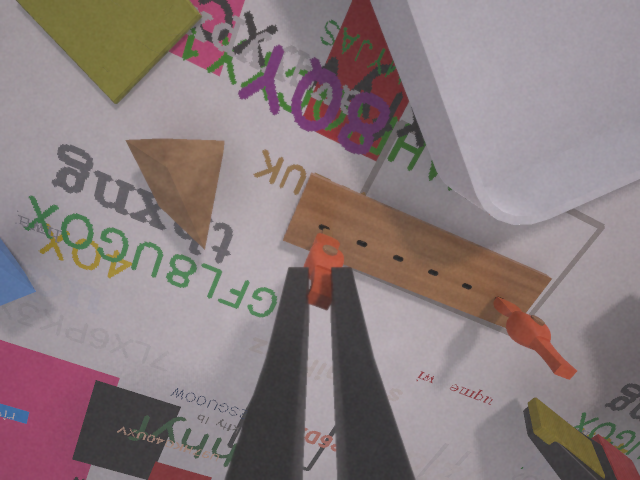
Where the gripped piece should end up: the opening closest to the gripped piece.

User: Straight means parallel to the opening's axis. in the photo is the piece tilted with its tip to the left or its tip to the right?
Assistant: right
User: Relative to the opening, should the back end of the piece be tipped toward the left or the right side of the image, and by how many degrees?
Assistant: Toward the right side, 5 degrees
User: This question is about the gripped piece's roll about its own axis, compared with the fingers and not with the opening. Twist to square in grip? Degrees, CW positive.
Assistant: -21°
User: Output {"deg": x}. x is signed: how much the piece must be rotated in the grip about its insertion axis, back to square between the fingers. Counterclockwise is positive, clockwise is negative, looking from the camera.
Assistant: {"deg": 21}
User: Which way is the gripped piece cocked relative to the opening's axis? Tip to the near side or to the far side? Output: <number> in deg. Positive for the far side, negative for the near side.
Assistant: -1
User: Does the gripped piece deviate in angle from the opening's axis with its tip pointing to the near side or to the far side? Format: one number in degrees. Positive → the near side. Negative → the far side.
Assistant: +1
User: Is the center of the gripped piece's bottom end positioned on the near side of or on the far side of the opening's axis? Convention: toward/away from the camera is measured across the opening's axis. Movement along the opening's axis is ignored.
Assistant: Far side
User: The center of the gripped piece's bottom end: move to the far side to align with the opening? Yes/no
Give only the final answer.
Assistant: No
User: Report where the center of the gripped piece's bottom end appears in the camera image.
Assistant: (327, 231)
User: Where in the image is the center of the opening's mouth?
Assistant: (324, 228)
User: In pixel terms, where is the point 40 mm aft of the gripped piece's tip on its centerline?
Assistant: (320, 290)
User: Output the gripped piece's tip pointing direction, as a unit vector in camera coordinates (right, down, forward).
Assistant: [0.07, -0.39, 0.92]
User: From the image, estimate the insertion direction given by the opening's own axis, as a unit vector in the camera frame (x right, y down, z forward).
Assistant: [-0.02, -0.38, 0.93]
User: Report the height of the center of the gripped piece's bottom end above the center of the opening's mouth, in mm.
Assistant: 0.3 mm
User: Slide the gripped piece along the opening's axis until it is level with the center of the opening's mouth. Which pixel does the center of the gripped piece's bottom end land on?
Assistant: (327, 231)
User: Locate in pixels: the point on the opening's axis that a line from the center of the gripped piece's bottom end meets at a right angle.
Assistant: (324, 228)
